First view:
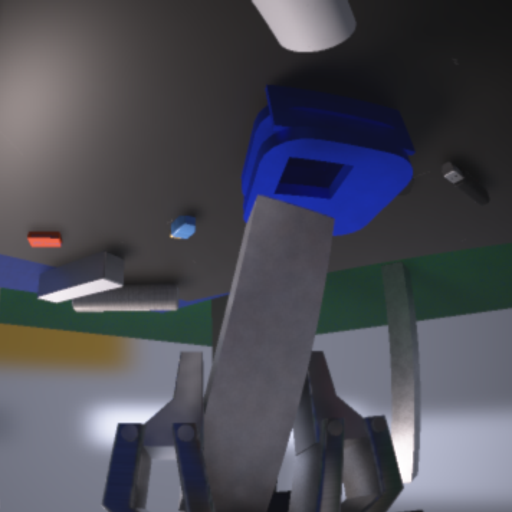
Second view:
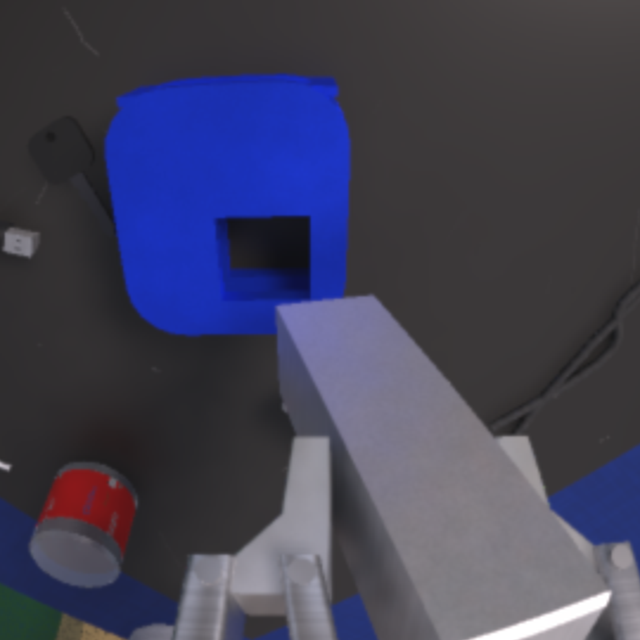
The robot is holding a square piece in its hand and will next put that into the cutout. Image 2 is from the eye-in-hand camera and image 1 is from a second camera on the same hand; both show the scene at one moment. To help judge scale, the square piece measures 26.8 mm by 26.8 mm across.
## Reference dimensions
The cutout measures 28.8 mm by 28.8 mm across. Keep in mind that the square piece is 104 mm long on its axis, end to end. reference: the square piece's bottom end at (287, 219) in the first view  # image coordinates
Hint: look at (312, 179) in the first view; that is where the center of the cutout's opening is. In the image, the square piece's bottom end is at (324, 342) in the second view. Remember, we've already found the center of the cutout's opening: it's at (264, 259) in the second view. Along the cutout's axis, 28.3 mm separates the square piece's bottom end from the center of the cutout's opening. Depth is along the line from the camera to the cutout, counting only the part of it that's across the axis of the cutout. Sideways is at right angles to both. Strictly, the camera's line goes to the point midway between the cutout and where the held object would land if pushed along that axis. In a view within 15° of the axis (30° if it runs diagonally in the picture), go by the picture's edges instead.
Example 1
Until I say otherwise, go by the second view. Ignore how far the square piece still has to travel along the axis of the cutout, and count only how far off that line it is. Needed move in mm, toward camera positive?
11.5 mm
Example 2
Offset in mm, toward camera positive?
-11.5 mm
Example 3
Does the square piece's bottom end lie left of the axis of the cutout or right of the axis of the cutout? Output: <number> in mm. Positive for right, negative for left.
18.7
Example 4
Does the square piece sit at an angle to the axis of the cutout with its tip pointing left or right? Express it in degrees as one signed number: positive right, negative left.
-14
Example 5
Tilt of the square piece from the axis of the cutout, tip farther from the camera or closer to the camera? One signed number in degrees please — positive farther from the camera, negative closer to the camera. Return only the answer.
5
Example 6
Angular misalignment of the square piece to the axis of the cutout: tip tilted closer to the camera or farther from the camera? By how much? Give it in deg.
5° farther
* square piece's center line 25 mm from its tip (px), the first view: (274, 283)
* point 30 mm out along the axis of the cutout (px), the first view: (321, 240)
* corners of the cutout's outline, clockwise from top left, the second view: (214, 217), (310, 216), (310, 300), (221, 301)
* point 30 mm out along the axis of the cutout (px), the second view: (256, 306)
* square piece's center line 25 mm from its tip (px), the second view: (352, 389)
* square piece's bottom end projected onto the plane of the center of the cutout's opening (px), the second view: (322, 295)
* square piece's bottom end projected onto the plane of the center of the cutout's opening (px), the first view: (279, 158)
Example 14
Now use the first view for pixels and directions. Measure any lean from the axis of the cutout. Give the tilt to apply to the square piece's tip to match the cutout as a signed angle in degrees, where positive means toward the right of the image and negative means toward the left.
-15°
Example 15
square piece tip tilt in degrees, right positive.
15
